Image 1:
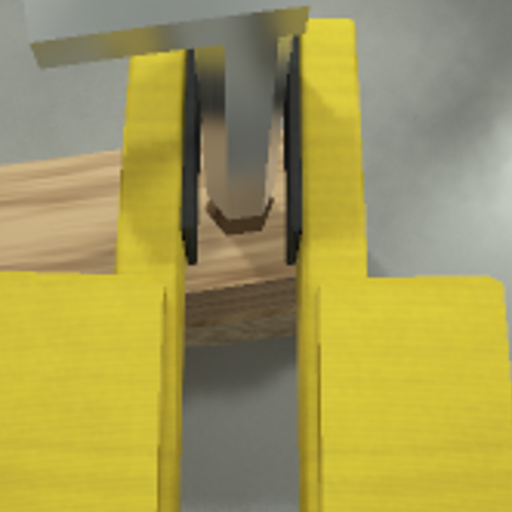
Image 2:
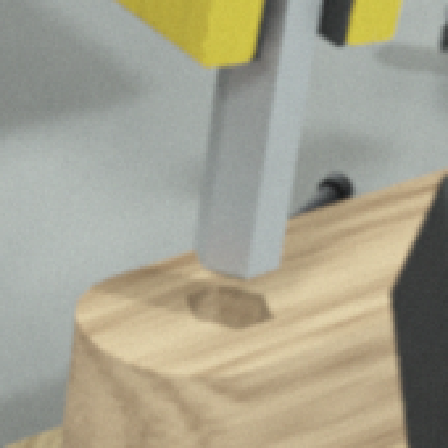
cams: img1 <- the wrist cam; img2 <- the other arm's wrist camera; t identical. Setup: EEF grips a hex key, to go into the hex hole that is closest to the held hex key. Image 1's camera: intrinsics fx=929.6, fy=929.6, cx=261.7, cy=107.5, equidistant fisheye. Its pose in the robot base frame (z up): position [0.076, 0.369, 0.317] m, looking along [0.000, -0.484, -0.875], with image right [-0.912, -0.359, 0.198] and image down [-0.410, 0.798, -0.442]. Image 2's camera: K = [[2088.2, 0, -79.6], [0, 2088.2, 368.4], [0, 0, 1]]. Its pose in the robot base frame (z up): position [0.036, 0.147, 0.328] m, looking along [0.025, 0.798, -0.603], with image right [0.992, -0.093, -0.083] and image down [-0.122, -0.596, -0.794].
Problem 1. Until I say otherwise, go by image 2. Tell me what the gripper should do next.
It's lined up and straight, so guide it straight in.

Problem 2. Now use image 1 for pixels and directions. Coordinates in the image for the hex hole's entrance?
[239, 204]

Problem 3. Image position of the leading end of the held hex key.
[240, 190]

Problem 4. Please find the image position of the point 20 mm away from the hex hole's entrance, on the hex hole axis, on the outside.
[240, 147]

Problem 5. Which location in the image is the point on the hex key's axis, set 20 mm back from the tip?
[241, 130]

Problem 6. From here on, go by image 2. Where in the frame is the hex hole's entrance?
[229, 306]

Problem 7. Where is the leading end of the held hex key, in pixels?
[235, 262]

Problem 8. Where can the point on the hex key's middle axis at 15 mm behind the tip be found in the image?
[255, 126]

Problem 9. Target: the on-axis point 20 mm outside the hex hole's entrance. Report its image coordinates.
[256, 130]

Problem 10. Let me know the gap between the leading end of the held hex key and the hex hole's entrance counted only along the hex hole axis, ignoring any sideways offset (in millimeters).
5.3 mm

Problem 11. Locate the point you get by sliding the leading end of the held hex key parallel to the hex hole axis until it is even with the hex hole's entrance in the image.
[228, 307]

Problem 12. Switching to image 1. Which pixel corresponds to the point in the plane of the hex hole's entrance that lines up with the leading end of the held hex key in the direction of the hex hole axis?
[240, 203]

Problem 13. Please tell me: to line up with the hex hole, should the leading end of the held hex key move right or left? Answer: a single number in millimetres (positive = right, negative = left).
-0.2
